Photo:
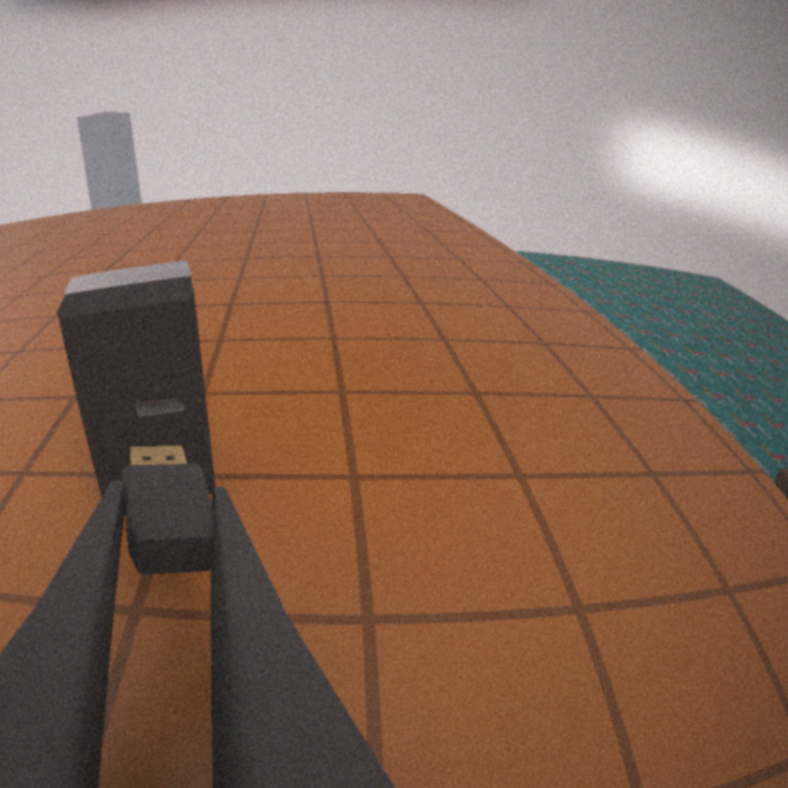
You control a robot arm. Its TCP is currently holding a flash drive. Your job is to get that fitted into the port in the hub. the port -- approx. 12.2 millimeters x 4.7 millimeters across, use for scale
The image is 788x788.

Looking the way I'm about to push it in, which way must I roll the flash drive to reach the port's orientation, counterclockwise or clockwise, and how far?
Counterclockwise, 10°.

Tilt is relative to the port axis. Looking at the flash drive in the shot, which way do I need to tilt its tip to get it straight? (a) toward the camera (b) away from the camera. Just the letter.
a

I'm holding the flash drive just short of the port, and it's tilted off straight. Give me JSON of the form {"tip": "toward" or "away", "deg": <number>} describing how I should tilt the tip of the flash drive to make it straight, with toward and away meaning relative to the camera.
{"tip": "toward", "deg": 3}

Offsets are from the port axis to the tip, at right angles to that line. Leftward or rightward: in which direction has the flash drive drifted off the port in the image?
Leftward

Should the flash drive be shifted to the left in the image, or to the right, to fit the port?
It should be shifted to the right.

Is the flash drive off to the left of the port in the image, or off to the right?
It's off to the left.

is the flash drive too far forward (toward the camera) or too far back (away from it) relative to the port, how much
too far back, 2.0 mm

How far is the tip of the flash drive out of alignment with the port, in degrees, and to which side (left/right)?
5 degrees, left
